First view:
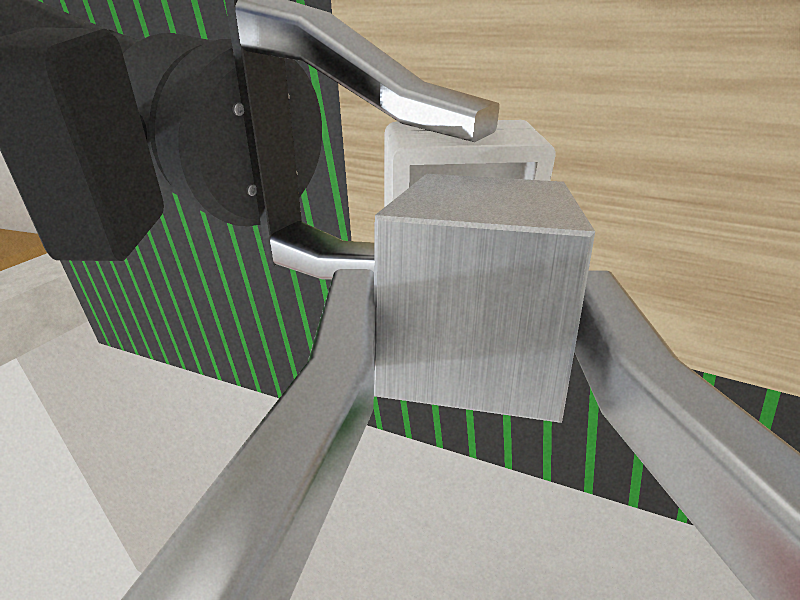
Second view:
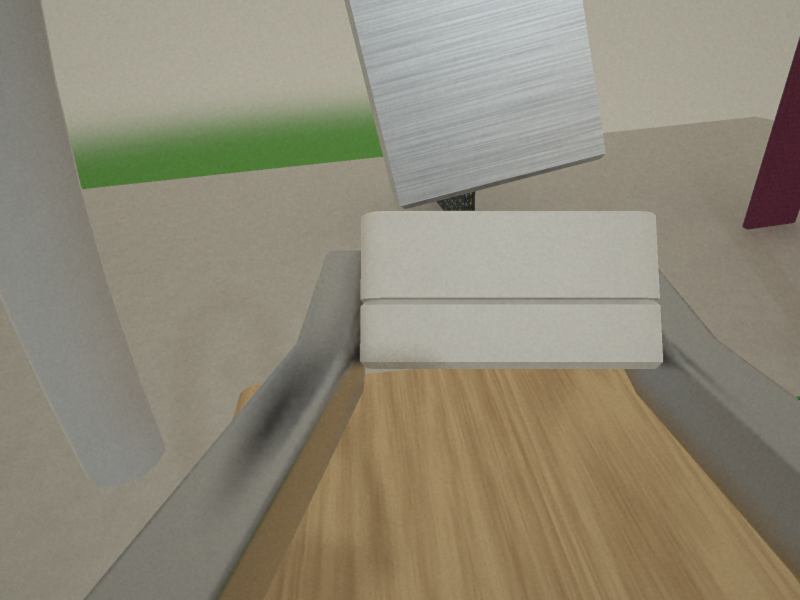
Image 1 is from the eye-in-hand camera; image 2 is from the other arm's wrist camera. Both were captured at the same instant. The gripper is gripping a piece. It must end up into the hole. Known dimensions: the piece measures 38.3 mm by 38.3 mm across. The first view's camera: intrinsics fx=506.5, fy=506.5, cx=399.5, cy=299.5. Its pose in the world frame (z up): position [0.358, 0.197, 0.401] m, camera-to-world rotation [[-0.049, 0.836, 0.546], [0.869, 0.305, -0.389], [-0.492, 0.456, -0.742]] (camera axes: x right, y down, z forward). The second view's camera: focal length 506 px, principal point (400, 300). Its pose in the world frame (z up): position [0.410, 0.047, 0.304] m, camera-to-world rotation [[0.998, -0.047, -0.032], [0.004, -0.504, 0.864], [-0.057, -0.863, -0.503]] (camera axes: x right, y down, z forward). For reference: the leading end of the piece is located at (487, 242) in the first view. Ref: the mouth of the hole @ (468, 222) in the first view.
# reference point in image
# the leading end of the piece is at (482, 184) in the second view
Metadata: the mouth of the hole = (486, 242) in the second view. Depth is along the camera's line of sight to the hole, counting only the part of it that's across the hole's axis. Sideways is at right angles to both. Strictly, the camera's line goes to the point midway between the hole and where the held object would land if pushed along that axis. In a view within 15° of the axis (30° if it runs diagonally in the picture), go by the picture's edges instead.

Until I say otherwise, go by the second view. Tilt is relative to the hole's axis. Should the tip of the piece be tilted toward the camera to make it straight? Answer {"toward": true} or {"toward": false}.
{"toward": true}
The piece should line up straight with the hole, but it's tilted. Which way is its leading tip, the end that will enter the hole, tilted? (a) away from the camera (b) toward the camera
a
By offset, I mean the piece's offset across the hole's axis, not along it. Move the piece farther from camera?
No
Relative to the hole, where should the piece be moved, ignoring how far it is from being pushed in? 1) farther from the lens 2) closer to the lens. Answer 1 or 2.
2
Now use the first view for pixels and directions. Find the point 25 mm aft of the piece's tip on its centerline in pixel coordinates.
(482, 267)
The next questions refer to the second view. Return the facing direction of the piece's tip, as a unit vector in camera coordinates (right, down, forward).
[0.24, 0.94, 0.22]
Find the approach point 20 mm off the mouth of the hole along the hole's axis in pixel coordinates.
(484, 150)
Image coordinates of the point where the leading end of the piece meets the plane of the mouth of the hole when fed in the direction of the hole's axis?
(483, 245)
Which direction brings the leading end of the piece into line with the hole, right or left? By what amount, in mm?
right, 0.5 mm
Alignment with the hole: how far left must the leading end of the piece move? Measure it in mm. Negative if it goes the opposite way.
-0.5
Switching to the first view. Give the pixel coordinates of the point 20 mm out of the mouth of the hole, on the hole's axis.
(483, 254)
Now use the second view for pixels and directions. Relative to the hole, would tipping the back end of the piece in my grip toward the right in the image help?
Yes
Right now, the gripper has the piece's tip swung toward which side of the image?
Right
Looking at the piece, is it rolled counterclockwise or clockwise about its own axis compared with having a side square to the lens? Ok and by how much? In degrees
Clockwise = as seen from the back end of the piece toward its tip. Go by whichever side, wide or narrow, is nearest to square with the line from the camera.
counterclockwise, 11 degrees
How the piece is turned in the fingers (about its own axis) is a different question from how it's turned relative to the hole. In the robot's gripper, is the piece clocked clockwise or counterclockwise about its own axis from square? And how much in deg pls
clockwise, 1 degree
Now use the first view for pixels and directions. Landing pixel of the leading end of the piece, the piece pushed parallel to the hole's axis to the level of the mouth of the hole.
(476, 221)
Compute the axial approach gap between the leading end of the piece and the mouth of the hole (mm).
13.5 mm
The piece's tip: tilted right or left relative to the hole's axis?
right
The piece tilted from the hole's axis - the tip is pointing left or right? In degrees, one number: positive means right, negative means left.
+9
